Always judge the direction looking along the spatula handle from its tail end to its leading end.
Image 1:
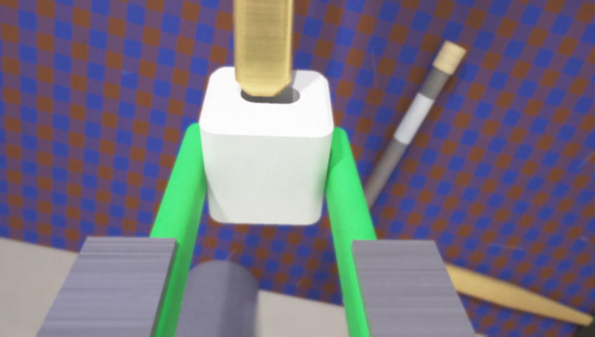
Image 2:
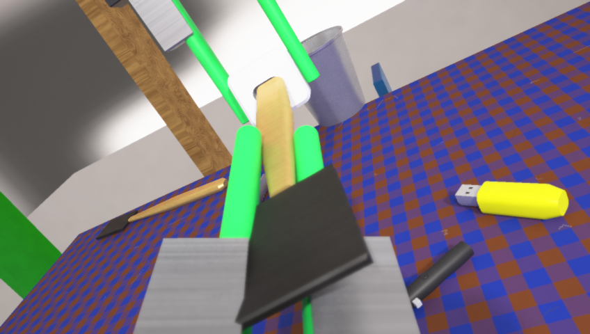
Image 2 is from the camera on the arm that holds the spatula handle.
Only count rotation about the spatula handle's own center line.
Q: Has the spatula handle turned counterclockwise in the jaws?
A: yes
